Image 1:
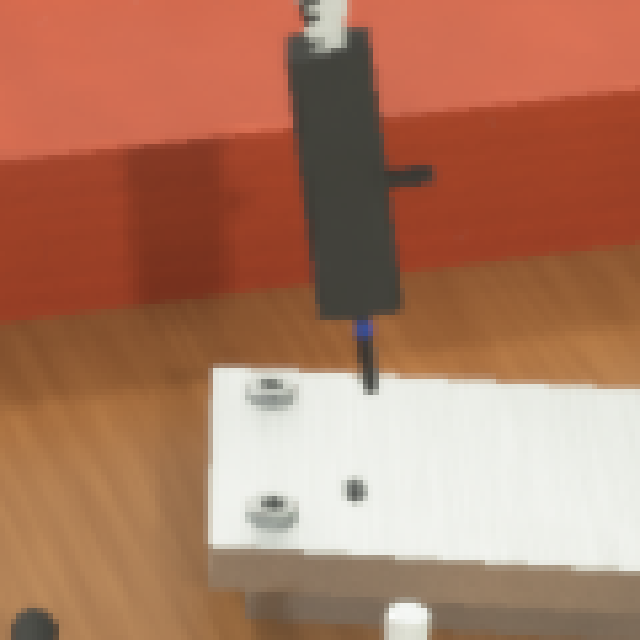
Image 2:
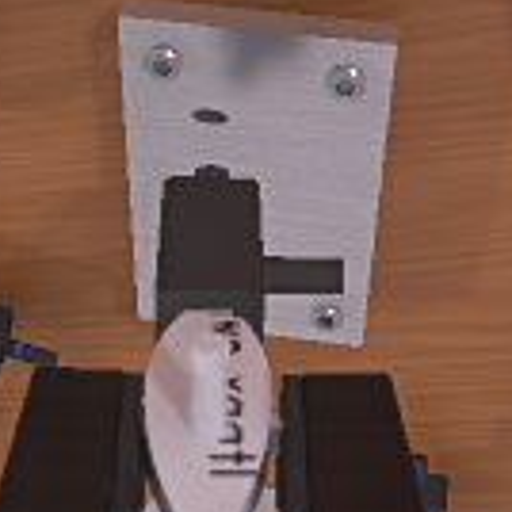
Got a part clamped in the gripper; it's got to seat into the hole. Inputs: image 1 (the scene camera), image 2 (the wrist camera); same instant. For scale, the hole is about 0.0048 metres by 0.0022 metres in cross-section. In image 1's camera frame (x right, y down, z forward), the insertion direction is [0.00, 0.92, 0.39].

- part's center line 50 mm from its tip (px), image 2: [207, 429]
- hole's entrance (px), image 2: [209, 116]
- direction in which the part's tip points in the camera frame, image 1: [0.15, 0.97, 0.20]
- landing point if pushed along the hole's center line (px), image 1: [364, 480]
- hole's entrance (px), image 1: [354, 490]
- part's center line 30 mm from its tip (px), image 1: [331, 69]
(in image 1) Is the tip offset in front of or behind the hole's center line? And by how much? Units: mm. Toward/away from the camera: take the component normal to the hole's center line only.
behind, 2.0 mm
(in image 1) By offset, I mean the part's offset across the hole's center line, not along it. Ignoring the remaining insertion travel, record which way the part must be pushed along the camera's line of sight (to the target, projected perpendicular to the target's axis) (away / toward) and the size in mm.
Toward, 2.0 mm
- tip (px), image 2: [211, 170]
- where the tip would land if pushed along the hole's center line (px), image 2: [225, 124]
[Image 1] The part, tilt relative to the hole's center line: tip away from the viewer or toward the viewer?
toward
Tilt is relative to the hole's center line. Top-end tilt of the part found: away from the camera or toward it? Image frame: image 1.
The top end is tilted 10° away from the camera.
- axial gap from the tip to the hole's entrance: 9.5 mm
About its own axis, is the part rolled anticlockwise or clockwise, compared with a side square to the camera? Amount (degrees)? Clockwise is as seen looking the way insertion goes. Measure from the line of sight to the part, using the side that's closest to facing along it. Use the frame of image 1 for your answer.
Hard to tell from this view: somewhere between 20° clockwise and 33° anticlockwise. I'd look again from closer, or from another side.
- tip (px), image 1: [370, 388]
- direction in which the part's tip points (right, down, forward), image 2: [-0.01, -0.63, 0.77]
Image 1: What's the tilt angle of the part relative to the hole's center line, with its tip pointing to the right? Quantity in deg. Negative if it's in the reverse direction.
11
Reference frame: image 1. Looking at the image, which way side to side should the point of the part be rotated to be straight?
Left
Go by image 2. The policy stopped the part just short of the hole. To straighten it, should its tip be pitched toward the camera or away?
Its tip should be pitched toward the camera.
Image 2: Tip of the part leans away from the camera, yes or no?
Yes
